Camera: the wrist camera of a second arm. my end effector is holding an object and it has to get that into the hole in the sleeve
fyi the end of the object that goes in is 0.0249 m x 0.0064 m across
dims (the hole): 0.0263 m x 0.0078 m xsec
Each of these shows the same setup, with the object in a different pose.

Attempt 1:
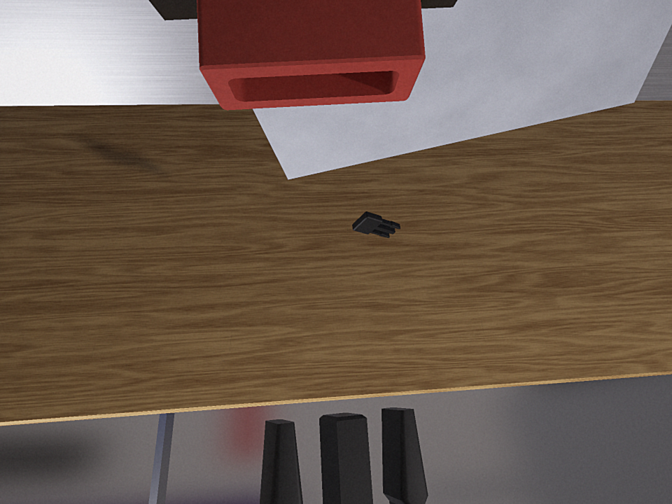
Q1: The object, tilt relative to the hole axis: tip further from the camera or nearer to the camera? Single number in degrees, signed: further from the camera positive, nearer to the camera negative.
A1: 11.0

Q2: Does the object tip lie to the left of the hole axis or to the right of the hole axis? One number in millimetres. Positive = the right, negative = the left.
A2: 1

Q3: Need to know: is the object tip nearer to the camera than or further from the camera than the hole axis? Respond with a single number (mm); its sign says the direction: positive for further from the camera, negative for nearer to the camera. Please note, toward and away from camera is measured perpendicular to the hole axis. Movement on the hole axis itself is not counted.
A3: 2
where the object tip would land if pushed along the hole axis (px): (322, 92)

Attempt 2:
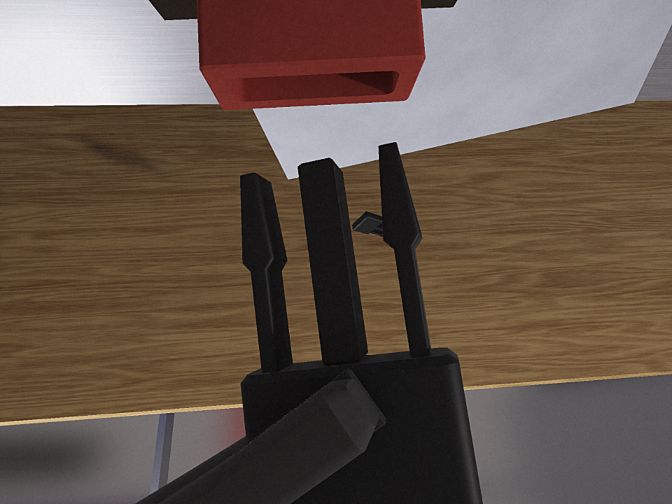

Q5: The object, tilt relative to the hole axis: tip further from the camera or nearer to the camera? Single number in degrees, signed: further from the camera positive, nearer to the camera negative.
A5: 1.9

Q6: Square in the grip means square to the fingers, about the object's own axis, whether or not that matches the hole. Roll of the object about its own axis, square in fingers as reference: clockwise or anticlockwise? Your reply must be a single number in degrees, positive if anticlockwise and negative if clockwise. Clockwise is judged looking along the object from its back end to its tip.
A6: 0.0

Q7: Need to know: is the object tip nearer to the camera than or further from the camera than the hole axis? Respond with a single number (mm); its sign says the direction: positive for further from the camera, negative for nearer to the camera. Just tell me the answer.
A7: -5
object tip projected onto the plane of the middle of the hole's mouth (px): (314, 69)

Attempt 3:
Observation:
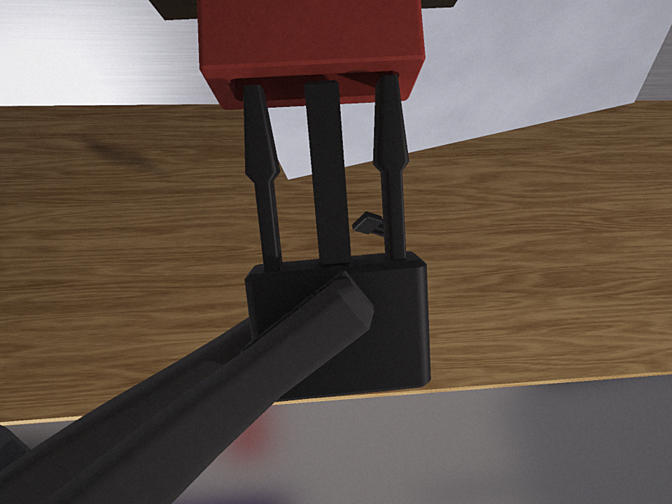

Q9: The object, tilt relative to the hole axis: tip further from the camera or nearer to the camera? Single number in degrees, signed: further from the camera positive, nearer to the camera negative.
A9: -16.2

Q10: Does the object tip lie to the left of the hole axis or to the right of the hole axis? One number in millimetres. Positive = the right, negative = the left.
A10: 1

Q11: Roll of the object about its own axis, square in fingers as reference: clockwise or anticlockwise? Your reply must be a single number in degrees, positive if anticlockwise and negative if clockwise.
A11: 0.0

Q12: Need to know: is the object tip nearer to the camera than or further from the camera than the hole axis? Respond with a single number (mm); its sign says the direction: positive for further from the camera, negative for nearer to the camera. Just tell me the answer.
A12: -3
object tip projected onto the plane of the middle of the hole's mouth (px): (320, 76)

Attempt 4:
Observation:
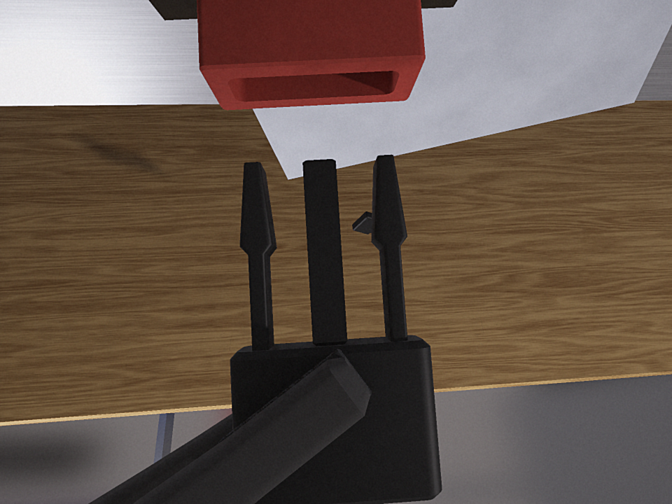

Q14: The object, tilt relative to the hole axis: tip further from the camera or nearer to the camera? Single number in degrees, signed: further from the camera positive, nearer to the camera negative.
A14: 0.0

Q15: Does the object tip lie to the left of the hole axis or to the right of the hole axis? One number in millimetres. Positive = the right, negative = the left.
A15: 0

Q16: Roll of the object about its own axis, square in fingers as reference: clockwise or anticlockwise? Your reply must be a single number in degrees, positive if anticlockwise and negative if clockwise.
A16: 0.0

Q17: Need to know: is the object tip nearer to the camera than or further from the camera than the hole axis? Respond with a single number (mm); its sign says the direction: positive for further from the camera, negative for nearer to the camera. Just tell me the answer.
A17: 0
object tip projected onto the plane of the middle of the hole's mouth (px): (314, 87)

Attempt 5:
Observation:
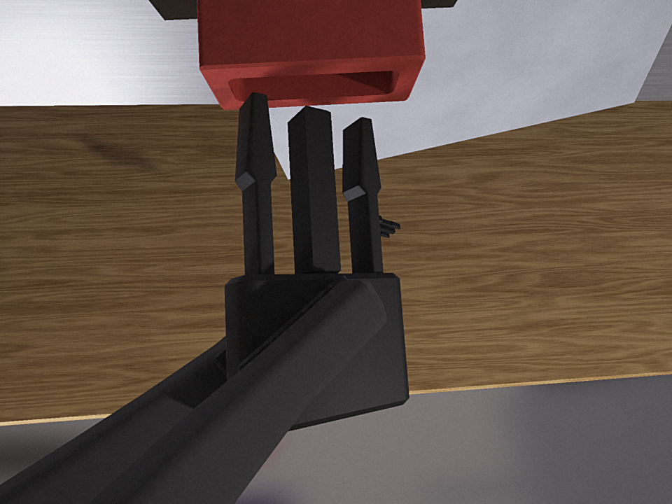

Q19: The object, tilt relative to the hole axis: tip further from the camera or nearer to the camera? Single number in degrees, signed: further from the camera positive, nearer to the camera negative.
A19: 2.2

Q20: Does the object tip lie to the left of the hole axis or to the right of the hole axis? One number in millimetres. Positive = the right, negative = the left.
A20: -1

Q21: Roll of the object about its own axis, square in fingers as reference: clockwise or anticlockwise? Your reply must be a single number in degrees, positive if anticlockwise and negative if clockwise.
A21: 0.0

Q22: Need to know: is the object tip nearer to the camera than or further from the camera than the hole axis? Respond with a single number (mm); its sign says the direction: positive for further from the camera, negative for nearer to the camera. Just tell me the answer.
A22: 5
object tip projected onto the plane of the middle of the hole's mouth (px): (307, 101)

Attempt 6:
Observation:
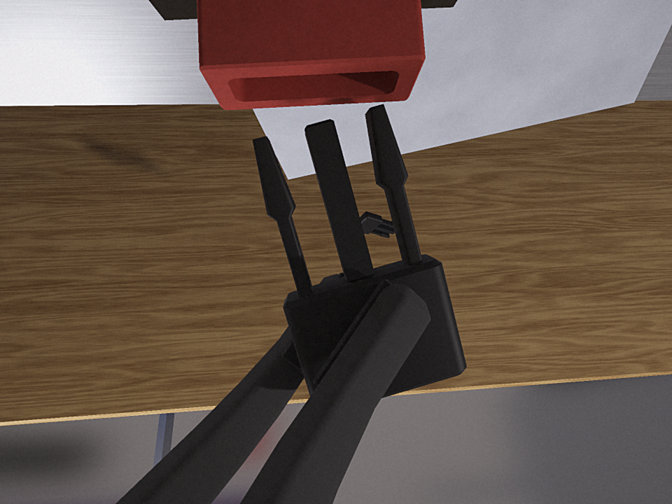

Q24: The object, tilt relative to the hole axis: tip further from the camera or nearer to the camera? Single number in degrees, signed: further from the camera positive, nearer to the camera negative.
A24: -13.6

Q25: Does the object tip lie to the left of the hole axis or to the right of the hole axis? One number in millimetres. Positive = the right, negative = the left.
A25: 0

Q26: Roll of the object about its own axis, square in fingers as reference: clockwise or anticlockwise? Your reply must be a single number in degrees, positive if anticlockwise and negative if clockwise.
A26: 21.9

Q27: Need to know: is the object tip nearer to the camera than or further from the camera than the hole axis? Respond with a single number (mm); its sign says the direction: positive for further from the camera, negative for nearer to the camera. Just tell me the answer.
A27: 5
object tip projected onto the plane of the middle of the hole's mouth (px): (316, 101)

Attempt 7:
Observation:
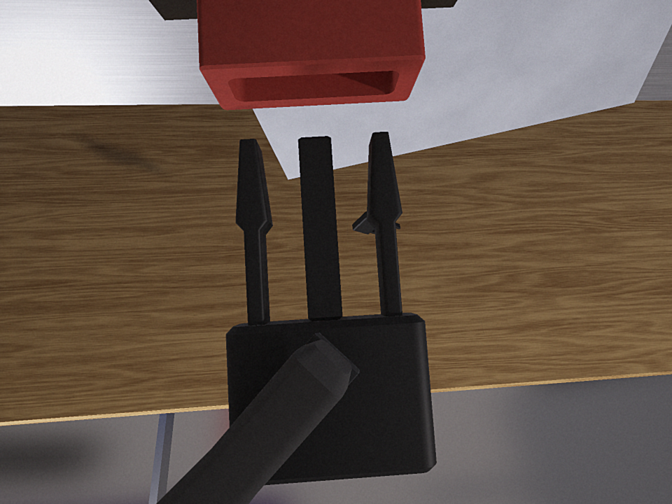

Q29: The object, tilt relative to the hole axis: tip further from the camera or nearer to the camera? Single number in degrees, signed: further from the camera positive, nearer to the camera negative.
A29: -0.1

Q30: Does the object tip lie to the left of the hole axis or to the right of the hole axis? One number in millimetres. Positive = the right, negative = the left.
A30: 0

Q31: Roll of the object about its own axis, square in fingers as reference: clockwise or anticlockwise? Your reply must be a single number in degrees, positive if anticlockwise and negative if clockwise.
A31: -12.1
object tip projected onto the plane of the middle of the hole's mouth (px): (311, 87)
